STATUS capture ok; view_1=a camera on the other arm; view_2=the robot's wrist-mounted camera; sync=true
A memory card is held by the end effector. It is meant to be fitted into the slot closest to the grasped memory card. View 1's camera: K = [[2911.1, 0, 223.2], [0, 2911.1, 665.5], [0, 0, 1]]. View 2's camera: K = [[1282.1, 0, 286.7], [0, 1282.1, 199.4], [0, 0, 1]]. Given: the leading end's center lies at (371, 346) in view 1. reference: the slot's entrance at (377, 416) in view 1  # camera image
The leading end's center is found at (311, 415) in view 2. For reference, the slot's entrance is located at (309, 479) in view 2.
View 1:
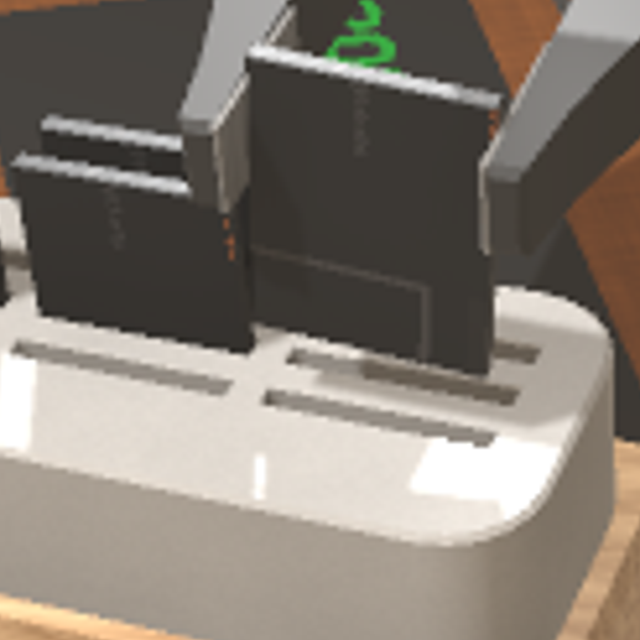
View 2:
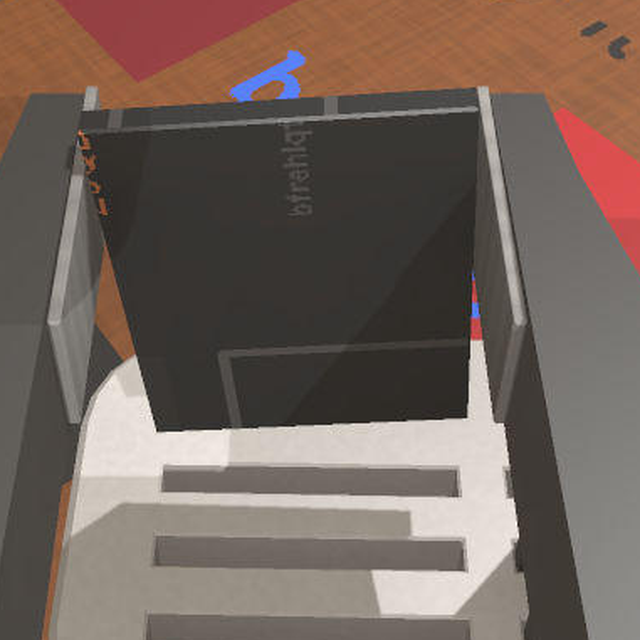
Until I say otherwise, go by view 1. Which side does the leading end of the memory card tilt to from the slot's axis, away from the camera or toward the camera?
Away
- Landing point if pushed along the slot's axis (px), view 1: (377, 416)
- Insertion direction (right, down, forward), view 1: [0.10, 0.70, 0.71]
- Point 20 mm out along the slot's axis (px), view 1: (363, 257)
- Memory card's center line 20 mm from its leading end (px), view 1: (373, 182)
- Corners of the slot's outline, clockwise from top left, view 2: (163, 463), (456, 468), (459, 495), (160, 490)
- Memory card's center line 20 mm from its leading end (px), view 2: (291, 243)
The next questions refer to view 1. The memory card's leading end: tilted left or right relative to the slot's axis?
Left
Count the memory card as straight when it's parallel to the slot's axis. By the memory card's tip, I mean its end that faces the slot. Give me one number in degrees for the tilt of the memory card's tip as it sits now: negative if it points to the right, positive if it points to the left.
+4°
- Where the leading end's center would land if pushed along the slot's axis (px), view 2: (309, 479)
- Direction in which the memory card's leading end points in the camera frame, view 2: [0.08, 0.69, 0.72]
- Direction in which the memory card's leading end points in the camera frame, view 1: [0.03, 0.68, 0.73]
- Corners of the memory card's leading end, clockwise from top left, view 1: (261, 312), (492, 367), (485, 380), (253, 325)
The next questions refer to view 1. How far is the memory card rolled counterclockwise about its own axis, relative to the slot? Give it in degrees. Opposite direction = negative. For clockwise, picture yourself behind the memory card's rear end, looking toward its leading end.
+1
